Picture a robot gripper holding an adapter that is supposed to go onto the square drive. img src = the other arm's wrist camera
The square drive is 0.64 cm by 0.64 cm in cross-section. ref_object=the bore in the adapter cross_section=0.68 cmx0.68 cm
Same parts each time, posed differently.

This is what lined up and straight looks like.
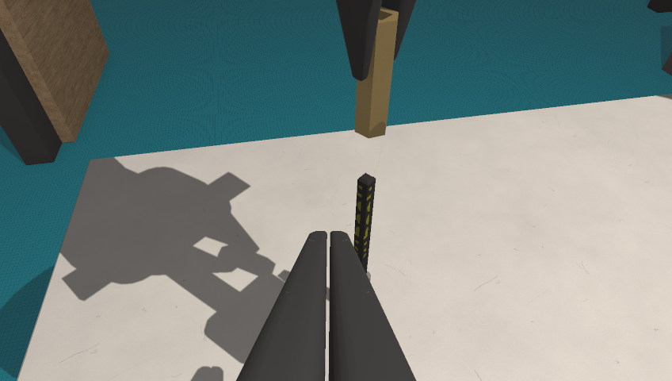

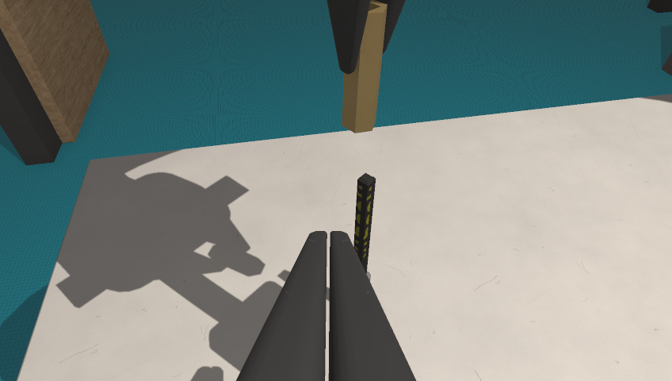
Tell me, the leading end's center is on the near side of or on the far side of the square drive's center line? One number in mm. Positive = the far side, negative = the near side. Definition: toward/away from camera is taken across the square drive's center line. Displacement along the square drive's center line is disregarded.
-1

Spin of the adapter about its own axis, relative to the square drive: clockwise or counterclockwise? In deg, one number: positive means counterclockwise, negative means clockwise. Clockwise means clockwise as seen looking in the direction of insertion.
-5

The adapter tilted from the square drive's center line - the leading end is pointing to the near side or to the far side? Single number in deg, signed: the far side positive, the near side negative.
-1

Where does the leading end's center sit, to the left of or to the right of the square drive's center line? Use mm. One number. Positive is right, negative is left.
-5
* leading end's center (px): (358, 123)
